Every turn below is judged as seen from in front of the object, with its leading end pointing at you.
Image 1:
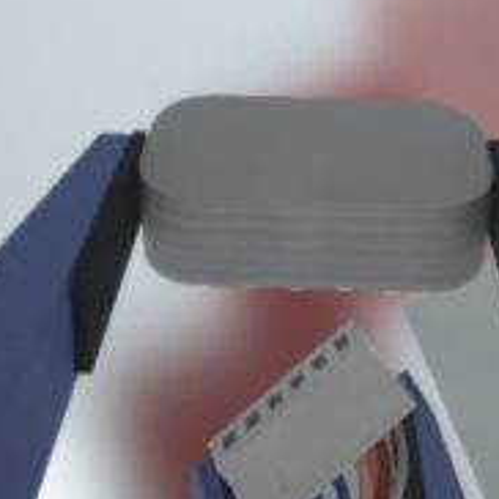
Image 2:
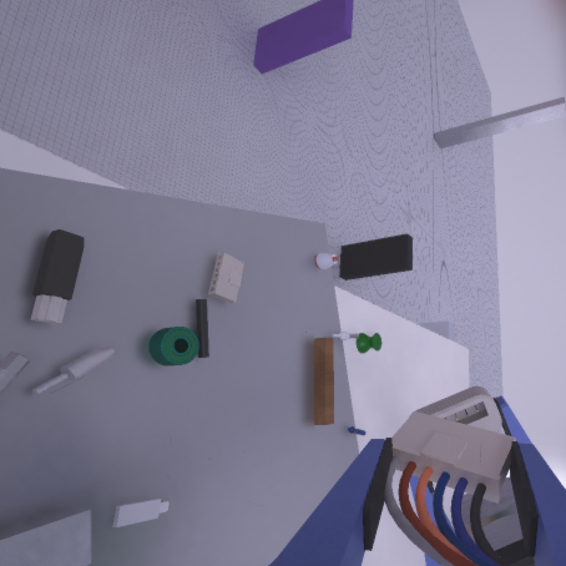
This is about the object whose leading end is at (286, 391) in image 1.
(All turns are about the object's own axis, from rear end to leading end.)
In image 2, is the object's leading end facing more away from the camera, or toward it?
Away
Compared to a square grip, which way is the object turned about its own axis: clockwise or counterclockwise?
Clockwise
